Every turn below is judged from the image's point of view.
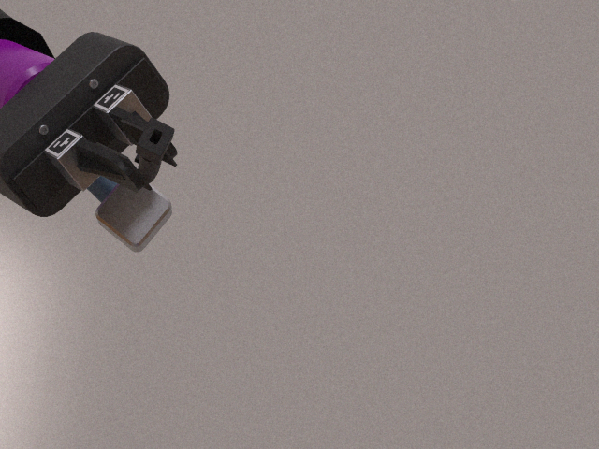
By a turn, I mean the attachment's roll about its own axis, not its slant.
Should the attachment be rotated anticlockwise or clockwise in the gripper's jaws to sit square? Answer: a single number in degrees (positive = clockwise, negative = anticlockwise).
+18
